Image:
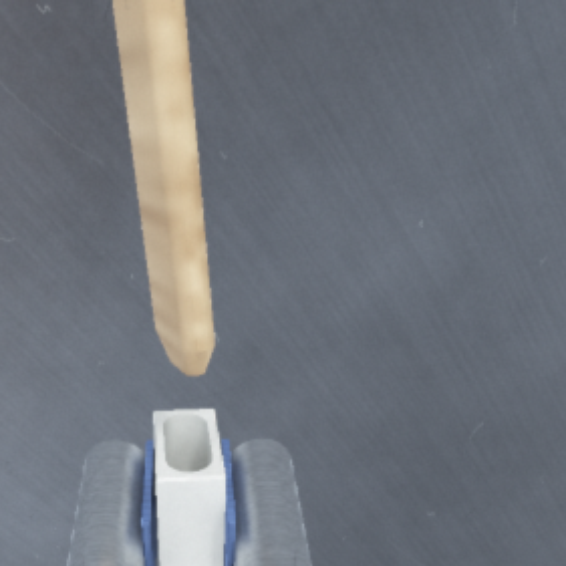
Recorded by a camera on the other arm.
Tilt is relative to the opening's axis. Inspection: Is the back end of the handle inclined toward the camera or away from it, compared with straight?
The back end is inclined 7° away from the camera.
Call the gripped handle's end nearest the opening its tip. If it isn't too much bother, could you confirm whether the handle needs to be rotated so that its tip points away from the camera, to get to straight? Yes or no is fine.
Yes
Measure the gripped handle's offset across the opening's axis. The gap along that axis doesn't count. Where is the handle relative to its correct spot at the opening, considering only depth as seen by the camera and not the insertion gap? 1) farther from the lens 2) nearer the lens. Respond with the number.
2
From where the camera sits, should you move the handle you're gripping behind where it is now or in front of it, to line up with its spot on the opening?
Behind
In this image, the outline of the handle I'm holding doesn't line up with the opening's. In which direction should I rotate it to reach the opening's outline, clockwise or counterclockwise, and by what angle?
Clockwise, 19°.
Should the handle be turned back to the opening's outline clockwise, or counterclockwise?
clockwise
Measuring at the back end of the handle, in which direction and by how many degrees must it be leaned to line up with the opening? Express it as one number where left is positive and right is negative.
-5°
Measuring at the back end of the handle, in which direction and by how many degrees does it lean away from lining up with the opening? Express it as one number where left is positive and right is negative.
+5°
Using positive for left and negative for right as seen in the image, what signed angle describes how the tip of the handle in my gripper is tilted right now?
-5°
